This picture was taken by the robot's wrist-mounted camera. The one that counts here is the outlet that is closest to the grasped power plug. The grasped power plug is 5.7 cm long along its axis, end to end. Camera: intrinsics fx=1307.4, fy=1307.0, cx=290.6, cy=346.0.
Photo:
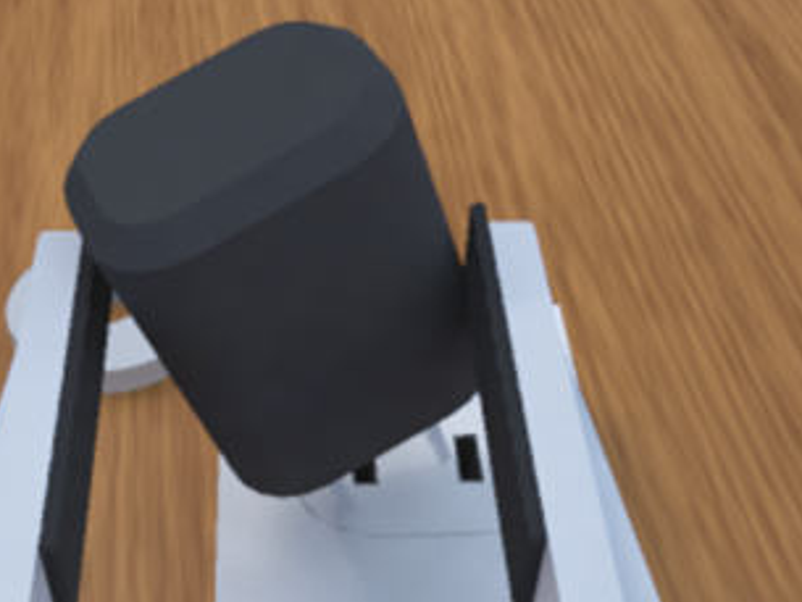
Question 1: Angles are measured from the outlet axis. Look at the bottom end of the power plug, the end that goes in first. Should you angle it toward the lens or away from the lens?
toward
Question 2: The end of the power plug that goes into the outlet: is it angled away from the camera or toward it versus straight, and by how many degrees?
Away from the camera, 8.6°
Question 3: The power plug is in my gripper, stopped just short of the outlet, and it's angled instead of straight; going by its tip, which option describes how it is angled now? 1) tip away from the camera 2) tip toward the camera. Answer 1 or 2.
1
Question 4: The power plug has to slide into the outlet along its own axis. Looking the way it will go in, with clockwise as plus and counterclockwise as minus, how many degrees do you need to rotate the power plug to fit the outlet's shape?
+21.2°
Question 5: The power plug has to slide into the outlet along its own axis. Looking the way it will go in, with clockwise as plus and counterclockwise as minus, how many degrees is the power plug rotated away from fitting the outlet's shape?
-21.2°
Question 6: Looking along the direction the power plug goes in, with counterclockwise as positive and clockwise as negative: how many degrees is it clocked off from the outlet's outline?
21.2°
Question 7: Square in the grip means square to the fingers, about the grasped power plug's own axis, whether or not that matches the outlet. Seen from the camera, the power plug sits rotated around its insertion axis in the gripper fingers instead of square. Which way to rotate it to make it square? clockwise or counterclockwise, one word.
clockwise
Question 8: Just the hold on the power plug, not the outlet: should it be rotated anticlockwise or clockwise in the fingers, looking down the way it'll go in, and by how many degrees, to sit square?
Clockwise, 22.2°
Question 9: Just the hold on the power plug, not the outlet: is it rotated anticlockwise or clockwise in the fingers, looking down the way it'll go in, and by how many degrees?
Anticlockwise, 22.2°
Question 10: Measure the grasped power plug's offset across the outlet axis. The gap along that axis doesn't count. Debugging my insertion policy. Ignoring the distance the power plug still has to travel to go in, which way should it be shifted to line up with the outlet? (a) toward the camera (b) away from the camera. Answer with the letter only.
b
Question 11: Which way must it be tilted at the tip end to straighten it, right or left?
left
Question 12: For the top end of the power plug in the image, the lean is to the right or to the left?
left
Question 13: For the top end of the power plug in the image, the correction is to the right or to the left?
right
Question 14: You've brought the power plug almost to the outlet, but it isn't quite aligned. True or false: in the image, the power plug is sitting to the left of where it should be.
True
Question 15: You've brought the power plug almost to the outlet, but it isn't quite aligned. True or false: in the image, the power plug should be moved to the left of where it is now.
False
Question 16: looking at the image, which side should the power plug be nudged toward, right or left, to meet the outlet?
right
